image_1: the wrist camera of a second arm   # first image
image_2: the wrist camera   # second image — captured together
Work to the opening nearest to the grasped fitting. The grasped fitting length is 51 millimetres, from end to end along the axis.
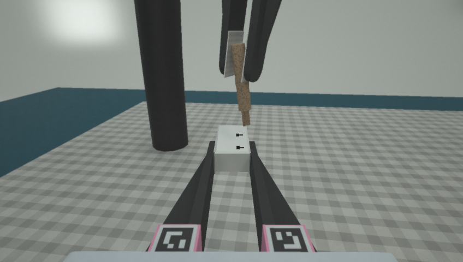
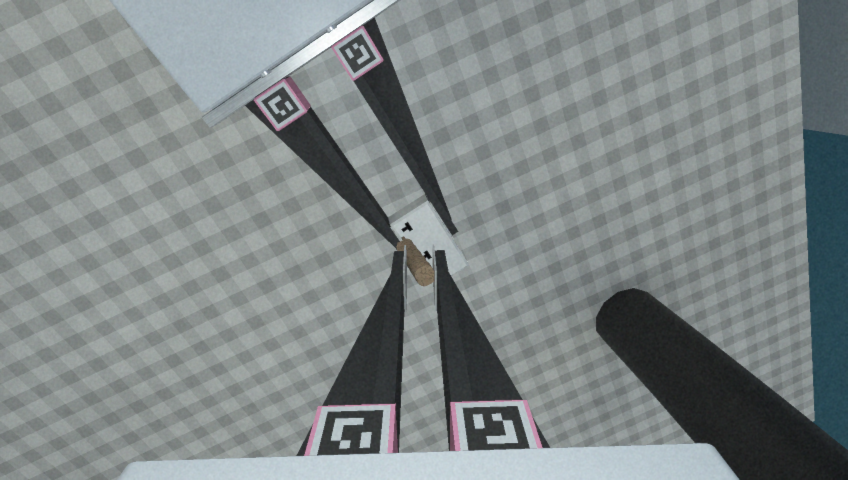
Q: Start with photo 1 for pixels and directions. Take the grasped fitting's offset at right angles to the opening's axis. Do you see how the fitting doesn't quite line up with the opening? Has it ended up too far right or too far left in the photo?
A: It's ended up too far right.
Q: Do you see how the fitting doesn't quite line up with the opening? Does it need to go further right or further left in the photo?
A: It needs to go further left.
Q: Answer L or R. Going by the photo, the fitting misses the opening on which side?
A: R
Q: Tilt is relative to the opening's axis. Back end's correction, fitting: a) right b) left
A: a
